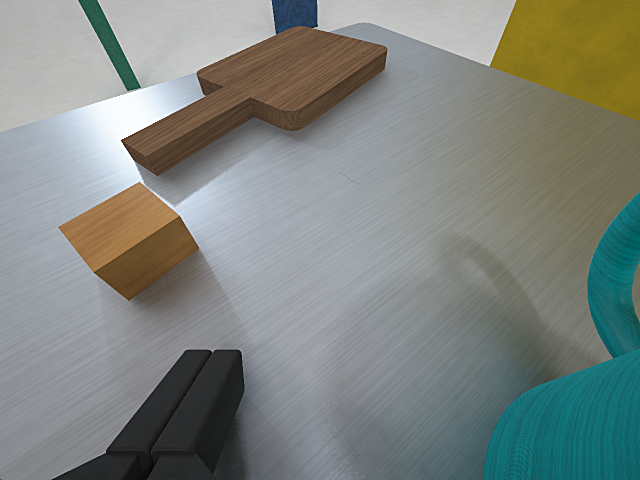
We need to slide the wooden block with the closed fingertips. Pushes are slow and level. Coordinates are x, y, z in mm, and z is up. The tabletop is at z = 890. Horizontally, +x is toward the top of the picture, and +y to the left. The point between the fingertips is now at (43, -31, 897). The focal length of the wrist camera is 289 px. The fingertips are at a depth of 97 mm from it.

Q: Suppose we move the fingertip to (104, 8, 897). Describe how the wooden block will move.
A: It slides, and turns counterclockwise by about 35° (seen from above).

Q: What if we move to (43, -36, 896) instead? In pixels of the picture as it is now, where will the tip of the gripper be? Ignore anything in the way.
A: (228, 371)

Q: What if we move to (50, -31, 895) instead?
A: (221, 349)
